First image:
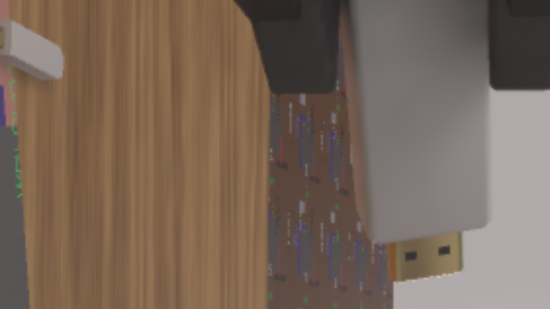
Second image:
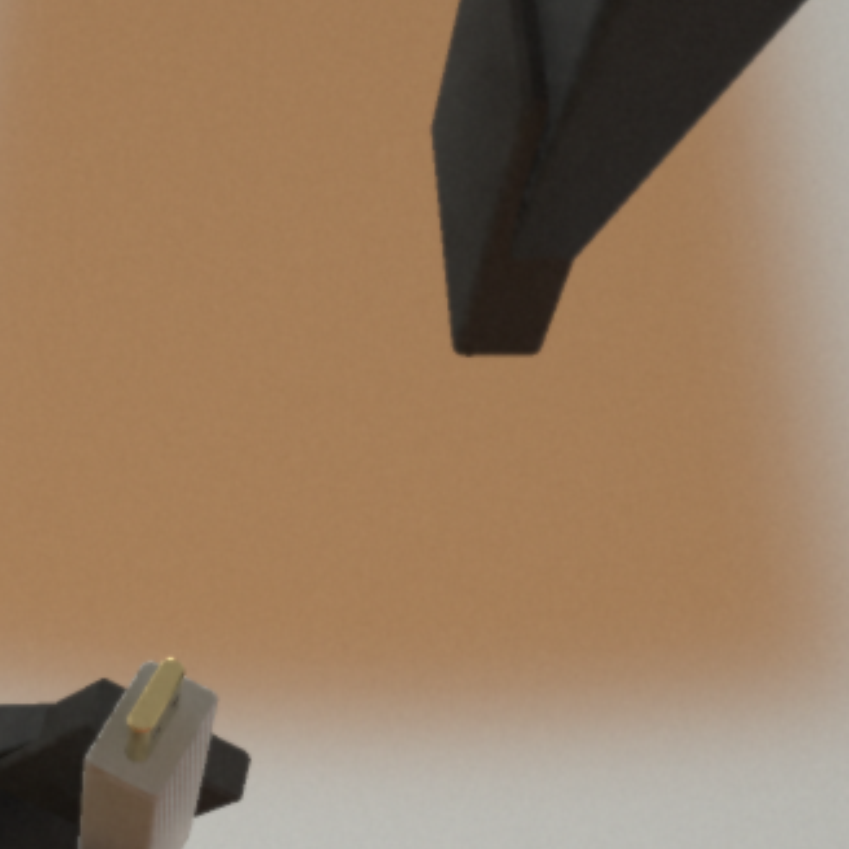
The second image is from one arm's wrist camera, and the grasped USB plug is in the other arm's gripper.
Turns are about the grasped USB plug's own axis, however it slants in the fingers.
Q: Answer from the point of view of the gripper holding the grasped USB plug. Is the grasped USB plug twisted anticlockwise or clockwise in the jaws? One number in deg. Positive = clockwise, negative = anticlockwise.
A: -15
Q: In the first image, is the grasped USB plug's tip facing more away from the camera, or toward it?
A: away
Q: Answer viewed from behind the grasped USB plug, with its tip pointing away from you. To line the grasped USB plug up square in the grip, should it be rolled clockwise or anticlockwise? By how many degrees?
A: clockwise, 15°
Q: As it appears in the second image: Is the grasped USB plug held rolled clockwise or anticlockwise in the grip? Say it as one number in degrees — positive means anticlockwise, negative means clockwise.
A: -15
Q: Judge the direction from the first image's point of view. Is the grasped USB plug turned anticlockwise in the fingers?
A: yes
